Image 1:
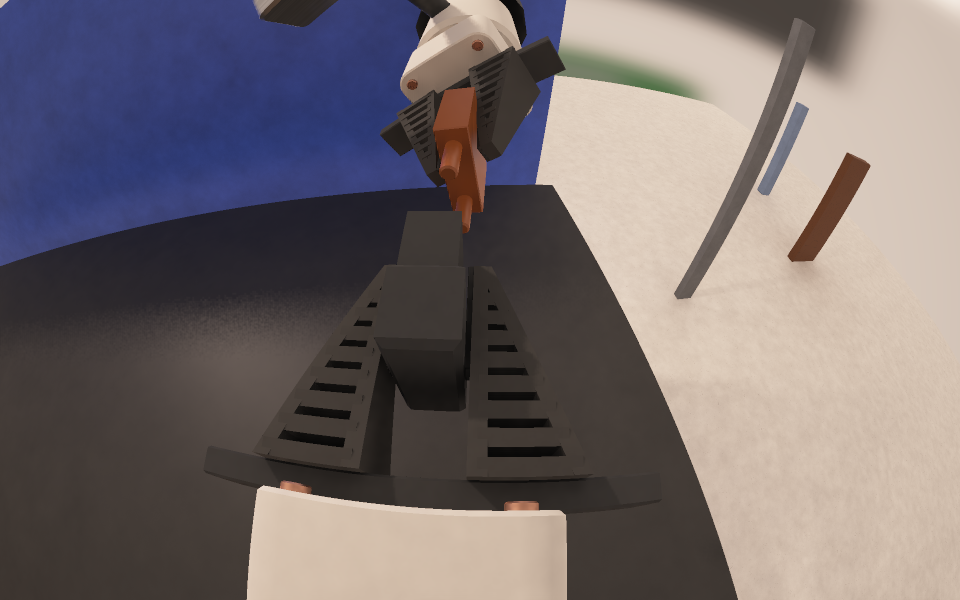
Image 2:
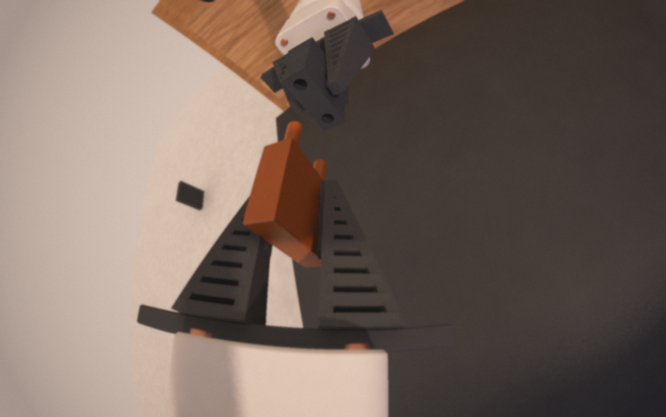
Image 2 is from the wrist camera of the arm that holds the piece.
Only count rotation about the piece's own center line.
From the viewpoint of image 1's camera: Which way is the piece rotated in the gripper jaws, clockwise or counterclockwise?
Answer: clockwise
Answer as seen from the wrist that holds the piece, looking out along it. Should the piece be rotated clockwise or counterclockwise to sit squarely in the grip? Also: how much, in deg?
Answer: clockwise, 25°
